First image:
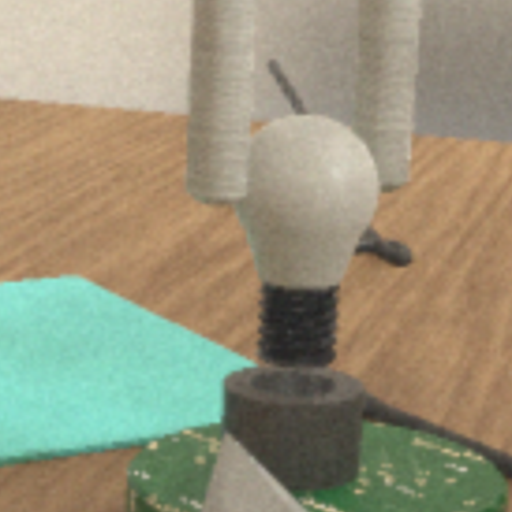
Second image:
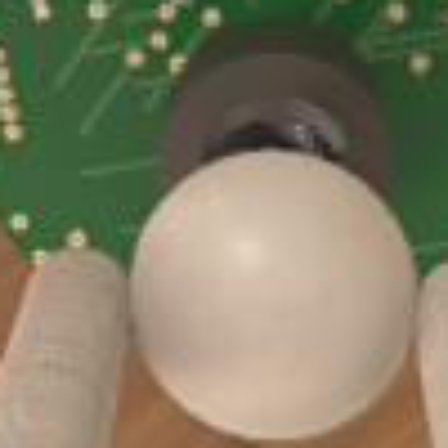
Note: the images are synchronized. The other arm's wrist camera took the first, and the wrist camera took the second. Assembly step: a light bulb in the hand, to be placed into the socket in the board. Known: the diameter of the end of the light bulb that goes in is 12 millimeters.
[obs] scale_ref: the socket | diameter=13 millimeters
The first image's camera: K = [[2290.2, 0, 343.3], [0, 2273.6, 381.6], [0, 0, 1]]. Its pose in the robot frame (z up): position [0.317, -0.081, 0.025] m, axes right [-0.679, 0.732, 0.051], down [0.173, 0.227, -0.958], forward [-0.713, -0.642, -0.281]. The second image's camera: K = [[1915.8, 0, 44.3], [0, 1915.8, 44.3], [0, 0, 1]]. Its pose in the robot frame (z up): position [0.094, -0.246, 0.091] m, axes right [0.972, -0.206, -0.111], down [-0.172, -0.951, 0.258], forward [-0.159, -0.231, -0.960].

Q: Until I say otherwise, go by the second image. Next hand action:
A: It's lined up and straight, so guide it straight in.
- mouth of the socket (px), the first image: (293, 383)
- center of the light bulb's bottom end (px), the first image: (296, 358)
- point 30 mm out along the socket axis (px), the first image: (303, 181)
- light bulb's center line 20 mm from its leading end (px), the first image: (303, 223)
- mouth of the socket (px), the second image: (276, 166)
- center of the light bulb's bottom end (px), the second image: (273, 180)
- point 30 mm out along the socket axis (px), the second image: (278, 298)
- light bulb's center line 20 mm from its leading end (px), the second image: (272, 267)
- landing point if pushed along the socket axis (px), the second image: (273, 166)
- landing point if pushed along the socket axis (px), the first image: (294, 383)
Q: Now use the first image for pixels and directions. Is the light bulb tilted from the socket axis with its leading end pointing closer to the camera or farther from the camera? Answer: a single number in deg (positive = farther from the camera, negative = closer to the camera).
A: 0
